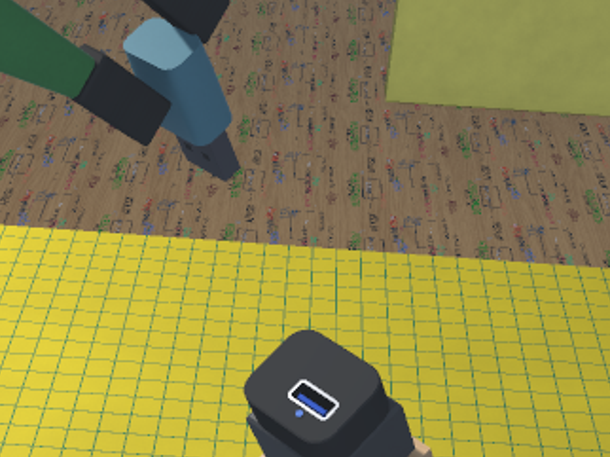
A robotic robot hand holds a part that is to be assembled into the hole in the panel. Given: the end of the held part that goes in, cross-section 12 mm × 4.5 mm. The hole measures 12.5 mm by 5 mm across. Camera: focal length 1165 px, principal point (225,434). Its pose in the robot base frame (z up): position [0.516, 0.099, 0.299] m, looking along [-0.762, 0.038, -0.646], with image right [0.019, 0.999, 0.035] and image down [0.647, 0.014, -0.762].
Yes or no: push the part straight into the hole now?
Yes. It's lined up and straight, so guide it straight in.
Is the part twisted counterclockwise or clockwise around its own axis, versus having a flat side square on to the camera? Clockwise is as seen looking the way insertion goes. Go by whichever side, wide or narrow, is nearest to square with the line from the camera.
counterclockwise
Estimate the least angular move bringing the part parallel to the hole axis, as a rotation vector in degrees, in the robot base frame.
[0, 0, 0]
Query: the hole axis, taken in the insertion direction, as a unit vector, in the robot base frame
[-0.28, 0.32, -0.90]
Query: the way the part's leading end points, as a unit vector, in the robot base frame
[-0.29, 0.33, -0.90]
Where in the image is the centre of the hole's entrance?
(313,399)
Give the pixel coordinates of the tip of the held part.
(213,164)
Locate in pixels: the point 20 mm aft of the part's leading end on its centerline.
(181,89)
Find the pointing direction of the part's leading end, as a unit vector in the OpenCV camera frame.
[0.29, 0.50, 0.81]
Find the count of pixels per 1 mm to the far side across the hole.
3.1
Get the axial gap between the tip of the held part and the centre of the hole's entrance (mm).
88.0
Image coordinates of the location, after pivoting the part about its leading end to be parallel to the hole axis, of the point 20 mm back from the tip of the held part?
(181,89)
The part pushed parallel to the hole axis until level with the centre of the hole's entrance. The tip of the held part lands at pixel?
(313,399)
